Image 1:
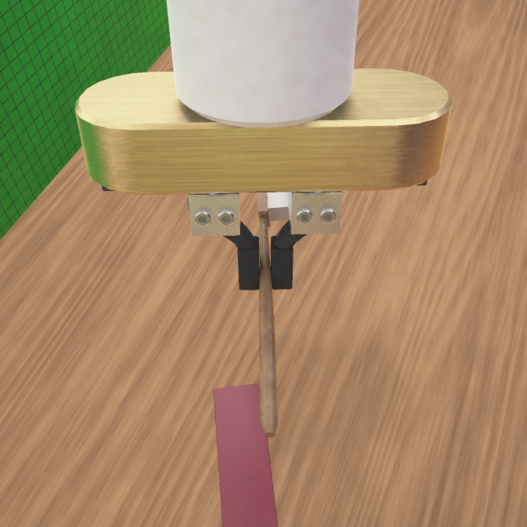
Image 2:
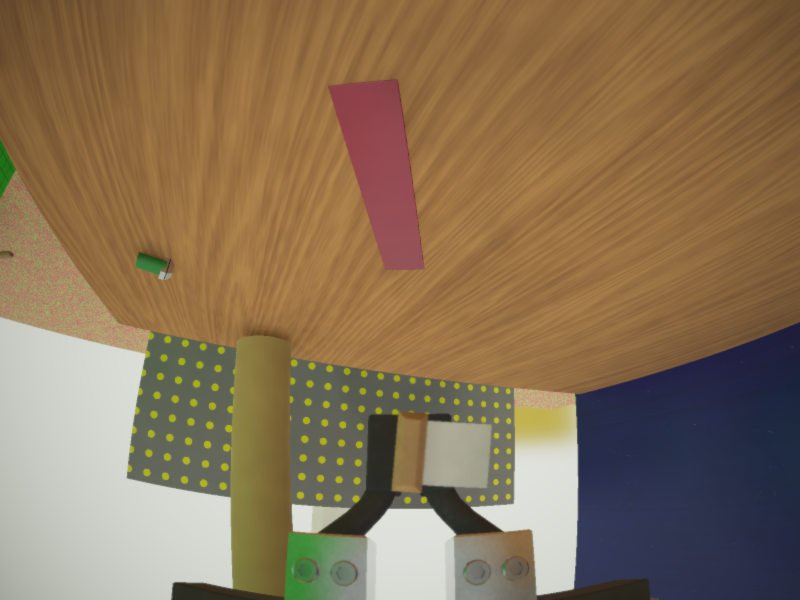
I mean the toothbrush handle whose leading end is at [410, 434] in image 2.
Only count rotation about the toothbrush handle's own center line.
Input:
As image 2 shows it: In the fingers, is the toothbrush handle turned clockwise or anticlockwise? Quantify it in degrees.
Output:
5 deg clockwise
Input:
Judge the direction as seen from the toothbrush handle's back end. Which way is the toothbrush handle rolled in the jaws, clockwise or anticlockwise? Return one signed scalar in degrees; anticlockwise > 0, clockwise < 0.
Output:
-5
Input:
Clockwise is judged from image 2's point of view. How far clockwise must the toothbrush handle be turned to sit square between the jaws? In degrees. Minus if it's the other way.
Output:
-5
